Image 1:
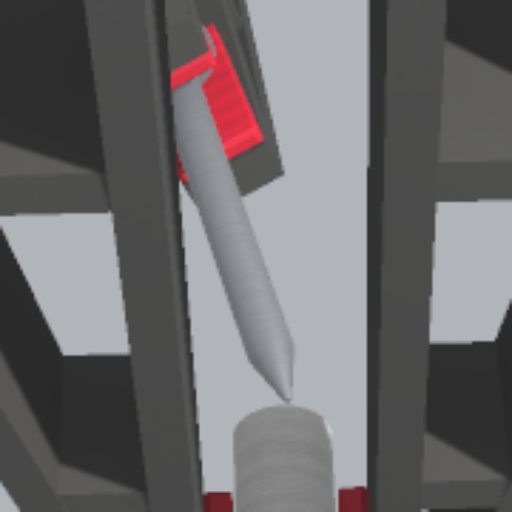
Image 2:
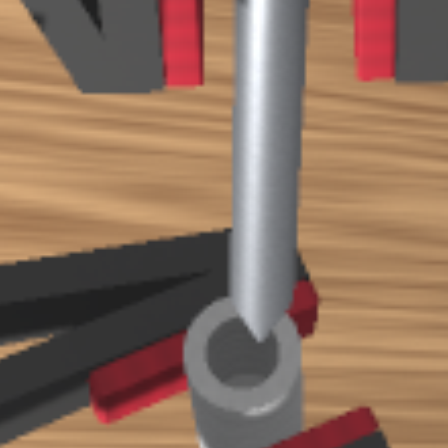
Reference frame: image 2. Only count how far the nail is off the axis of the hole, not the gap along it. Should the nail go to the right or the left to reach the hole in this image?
The left
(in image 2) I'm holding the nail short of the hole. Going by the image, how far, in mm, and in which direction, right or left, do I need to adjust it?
1 mm, left
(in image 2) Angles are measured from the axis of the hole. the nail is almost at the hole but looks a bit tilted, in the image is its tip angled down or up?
its tip is angled down.
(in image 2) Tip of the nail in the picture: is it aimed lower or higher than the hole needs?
lower
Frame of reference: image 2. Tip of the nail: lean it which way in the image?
Right
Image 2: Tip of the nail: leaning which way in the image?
Left
